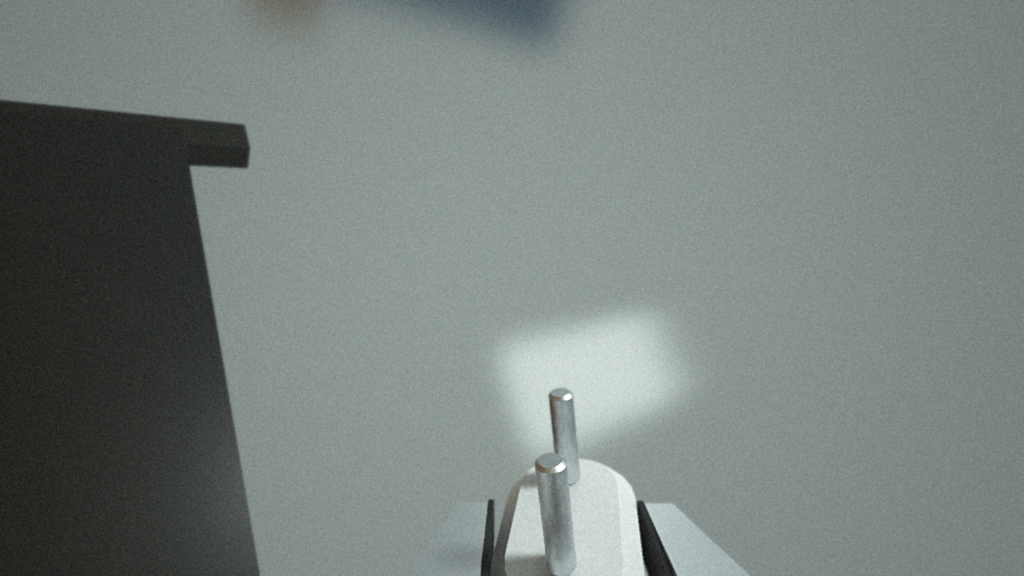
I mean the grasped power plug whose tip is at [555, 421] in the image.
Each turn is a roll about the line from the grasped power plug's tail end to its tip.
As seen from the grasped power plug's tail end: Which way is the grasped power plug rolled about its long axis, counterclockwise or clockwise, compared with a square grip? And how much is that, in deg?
counterclockwise, 9°

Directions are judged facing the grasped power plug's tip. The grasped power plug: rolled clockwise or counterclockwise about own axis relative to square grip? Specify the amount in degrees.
clockwise, 9°

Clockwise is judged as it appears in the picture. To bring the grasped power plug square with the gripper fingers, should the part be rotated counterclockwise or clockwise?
counterclockwise
